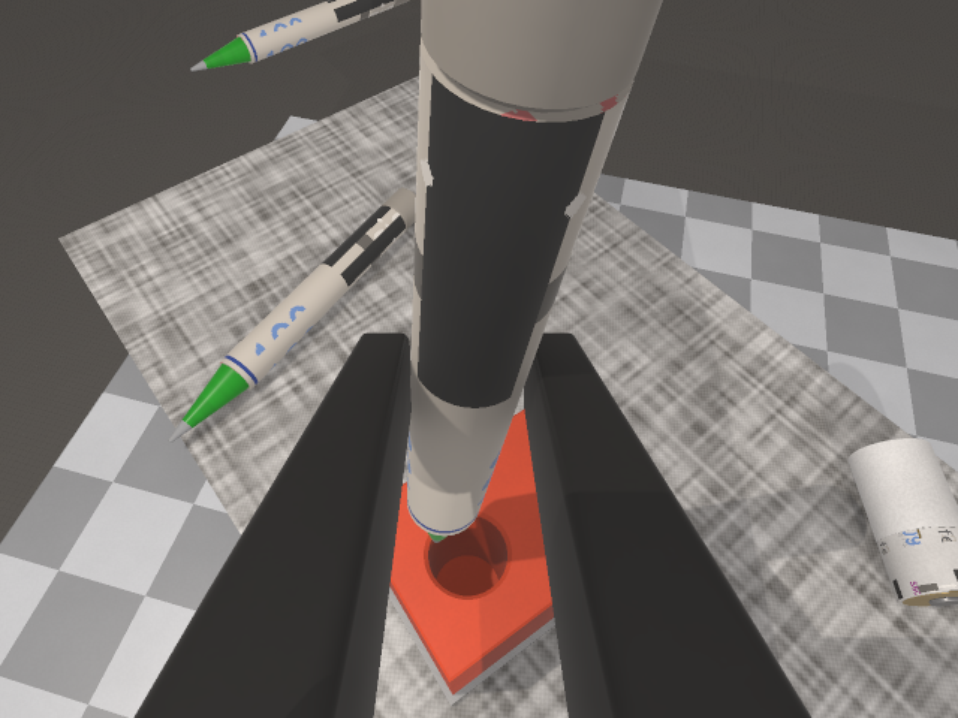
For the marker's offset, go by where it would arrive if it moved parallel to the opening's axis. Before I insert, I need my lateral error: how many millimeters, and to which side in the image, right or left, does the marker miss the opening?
8.3 mm, left
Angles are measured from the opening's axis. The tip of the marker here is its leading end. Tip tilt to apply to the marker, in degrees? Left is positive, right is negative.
-5°
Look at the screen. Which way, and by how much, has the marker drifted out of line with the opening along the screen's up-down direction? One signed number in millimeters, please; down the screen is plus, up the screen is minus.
-3.2 mm
